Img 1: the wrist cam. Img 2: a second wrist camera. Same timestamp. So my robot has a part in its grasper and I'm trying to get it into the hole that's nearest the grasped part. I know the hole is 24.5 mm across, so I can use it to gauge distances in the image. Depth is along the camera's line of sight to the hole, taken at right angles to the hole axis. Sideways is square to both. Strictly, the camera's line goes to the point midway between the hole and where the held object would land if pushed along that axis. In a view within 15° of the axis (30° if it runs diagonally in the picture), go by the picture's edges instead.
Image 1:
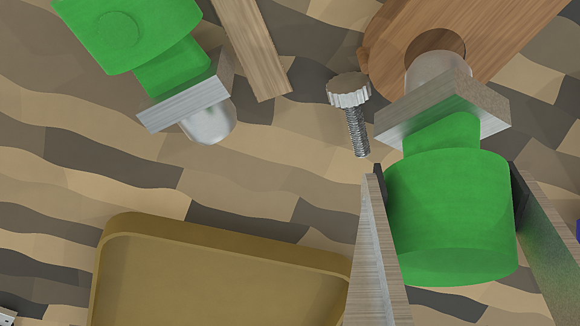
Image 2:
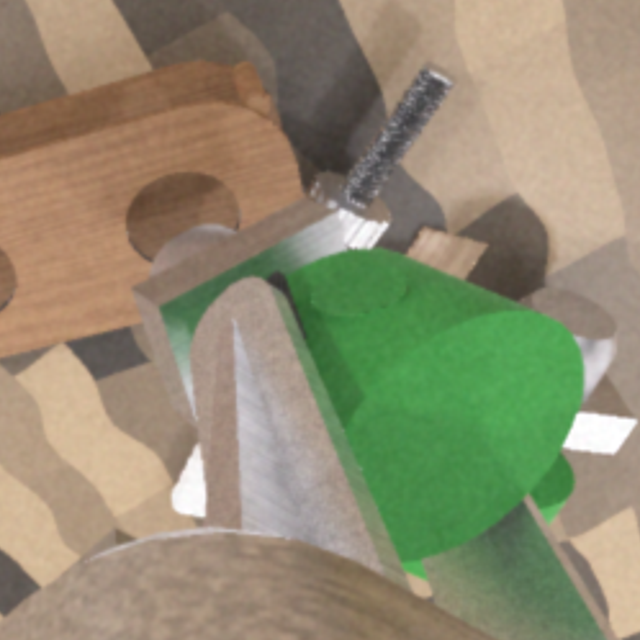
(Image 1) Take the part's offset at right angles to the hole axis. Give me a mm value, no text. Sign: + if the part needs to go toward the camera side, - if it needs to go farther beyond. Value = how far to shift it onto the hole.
-4.0
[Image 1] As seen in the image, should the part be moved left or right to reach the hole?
Right
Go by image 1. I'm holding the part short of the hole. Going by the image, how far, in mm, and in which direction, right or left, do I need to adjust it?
0.7 mm, right
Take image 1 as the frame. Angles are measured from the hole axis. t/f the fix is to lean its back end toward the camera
true
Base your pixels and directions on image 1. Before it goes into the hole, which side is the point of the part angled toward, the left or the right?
It's angled toward the right.
